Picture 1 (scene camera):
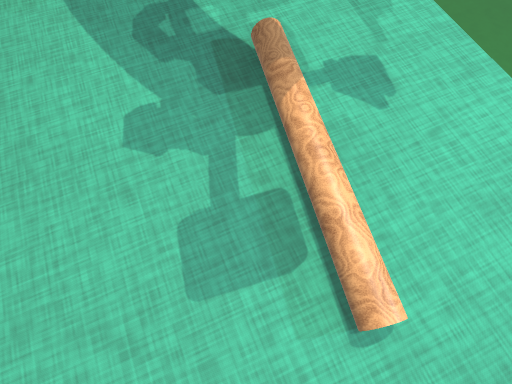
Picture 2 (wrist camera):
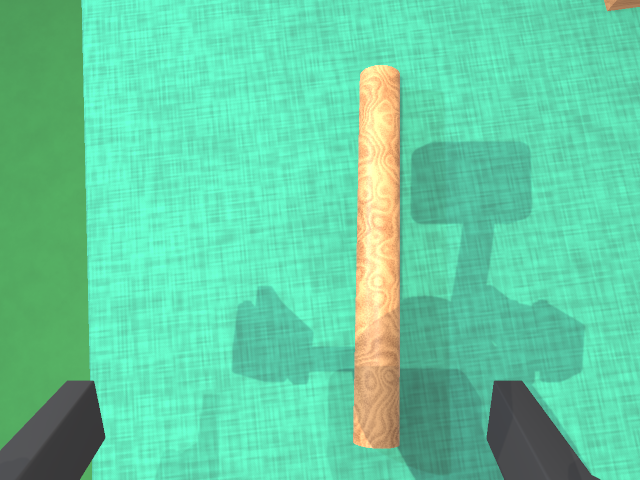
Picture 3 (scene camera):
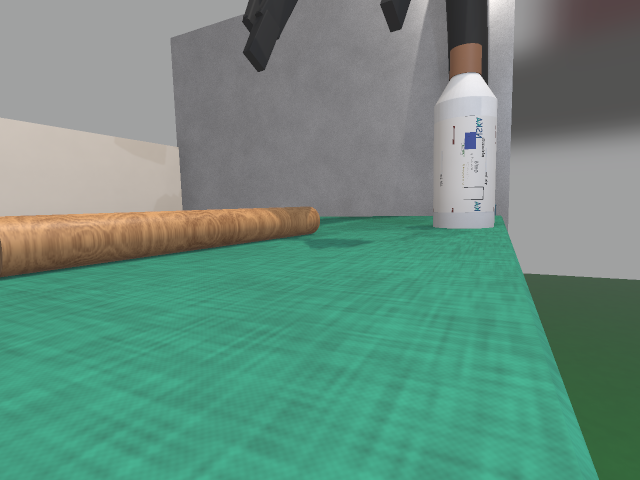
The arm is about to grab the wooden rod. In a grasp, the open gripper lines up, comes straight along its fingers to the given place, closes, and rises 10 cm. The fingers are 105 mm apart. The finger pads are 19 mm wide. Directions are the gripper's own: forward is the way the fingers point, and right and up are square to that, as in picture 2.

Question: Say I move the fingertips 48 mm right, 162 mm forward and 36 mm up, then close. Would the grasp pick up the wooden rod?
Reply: Yes.
